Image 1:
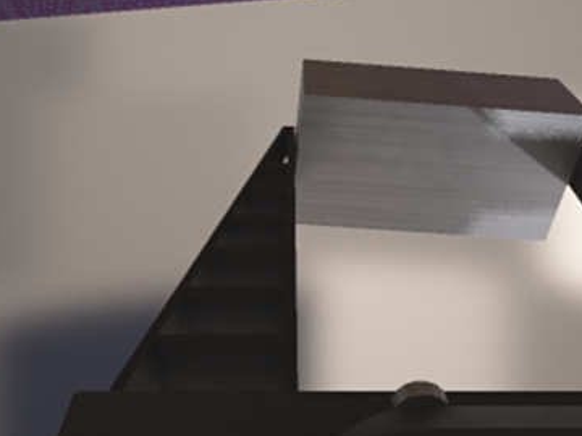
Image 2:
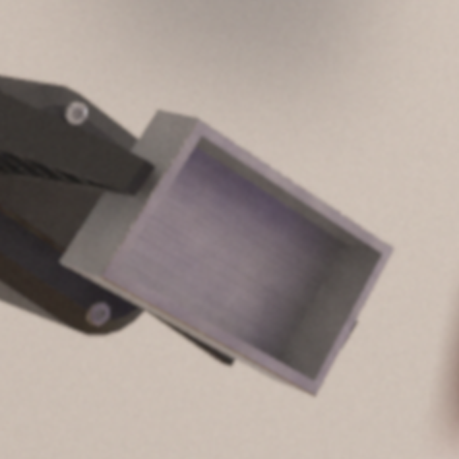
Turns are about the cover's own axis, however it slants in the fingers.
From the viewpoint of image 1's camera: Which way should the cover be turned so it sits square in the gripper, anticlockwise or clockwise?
anticlockwise
